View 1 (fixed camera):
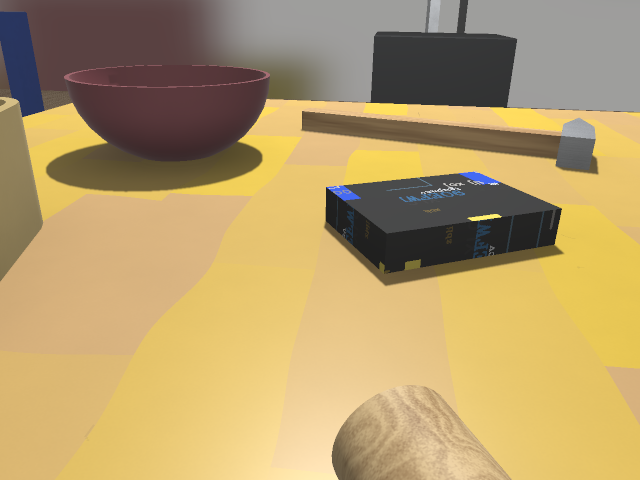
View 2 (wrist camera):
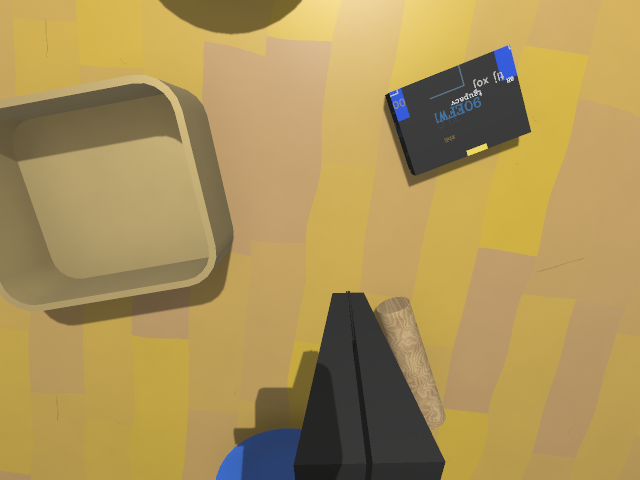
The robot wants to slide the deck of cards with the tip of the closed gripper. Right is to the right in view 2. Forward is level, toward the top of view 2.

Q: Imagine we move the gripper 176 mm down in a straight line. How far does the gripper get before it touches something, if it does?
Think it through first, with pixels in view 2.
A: Path of the gripper's tip: (347, 307) to (332, 220)
Height above the table: 191 mm to 15 mm
Nothing is in the way.
Answer: All the way
